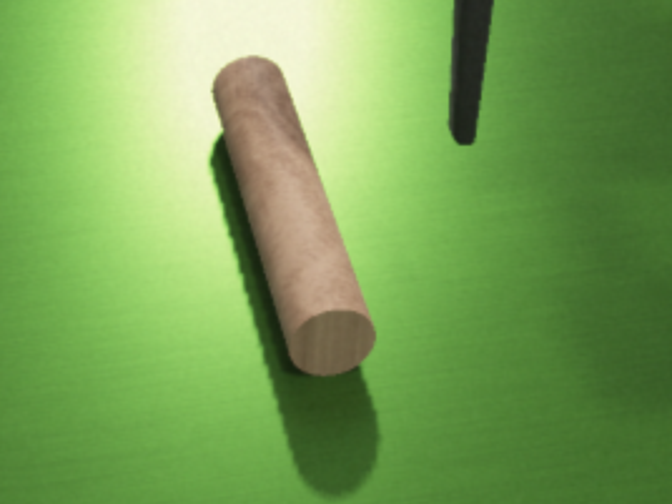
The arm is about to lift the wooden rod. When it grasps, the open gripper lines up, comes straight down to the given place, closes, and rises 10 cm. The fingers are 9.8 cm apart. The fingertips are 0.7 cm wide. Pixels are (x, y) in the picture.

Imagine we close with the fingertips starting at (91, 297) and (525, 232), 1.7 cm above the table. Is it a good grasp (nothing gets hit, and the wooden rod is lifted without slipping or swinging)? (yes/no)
no
